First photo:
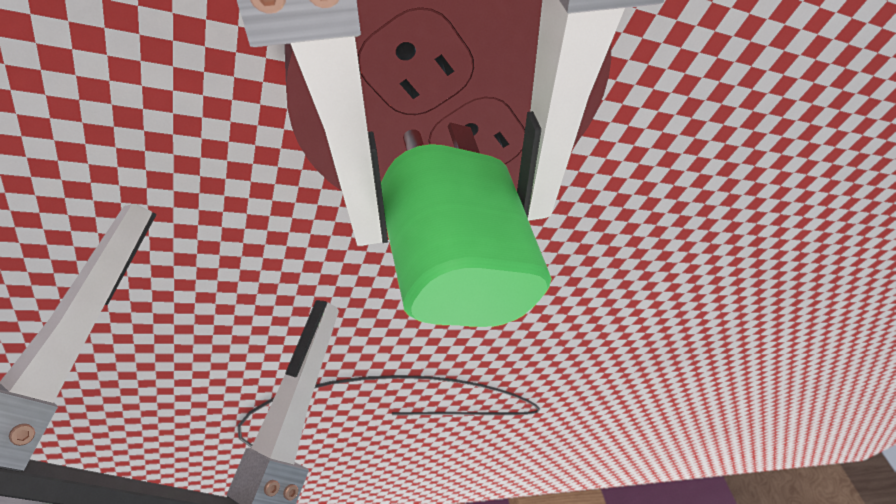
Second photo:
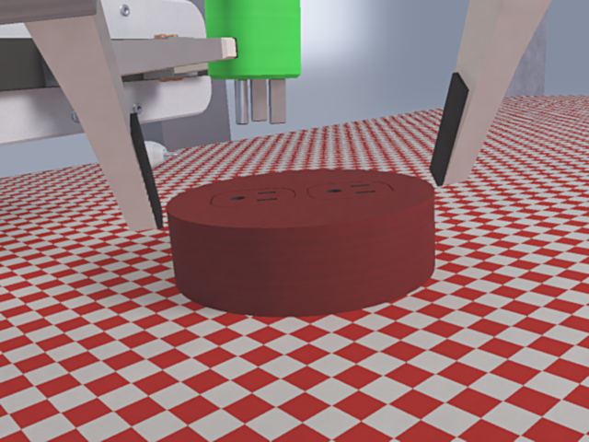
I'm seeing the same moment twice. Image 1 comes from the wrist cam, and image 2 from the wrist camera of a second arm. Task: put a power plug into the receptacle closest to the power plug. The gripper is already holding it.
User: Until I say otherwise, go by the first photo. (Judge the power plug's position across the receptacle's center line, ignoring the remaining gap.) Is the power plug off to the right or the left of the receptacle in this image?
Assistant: The left

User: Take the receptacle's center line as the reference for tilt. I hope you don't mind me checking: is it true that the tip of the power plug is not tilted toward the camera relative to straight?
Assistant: No

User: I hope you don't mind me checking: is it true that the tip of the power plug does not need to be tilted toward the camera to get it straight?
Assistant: Yes

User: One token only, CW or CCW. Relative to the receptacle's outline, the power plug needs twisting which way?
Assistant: CW

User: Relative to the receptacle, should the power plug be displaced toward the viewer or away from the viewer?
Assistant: Toward the viewer
